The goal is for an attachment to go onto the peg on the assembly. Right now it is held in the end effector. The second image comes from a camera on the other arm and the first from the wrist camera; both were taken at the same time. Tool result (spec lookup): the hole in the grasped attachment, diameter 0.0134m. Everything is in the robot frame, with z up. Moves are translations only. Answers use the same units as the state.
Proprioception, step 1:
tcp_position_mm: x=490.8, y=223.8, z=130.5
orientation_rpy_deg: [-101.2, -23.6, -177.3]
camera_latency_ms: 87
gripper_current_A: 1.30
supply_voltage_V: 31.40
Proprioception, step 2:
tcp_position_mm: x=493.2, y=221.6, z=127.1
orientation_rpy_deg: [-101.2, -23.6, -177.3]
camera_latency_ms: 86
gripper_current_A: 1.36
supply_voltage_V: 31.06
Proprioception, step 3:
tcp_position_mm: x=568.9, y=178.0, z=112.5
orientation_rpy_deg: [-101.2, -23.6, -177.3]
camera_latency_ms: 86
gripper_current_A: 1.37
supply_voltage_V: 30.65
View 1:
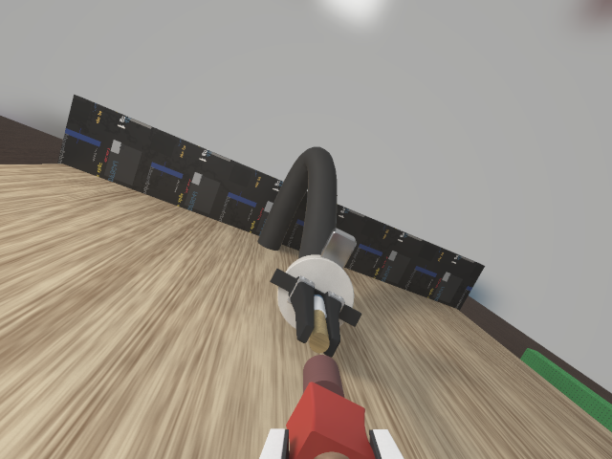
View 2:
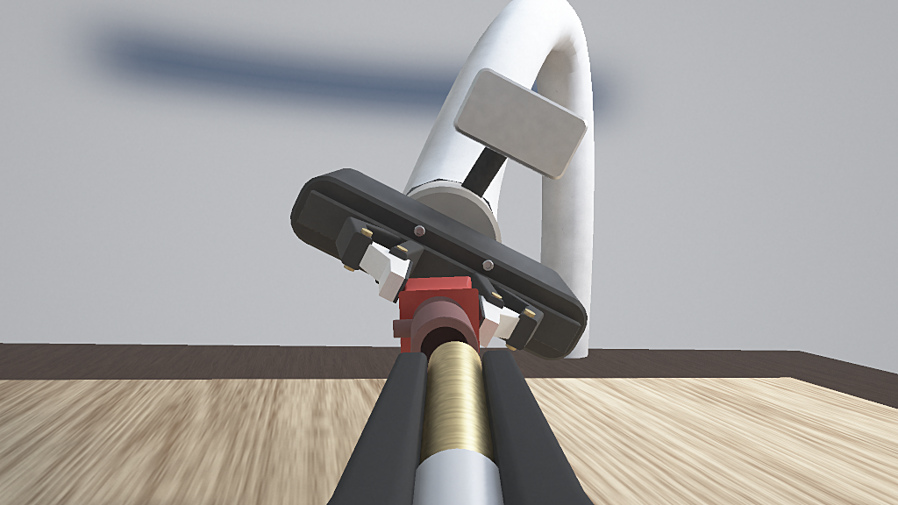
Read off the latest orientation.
[-101.2, -23.6, -177.3]
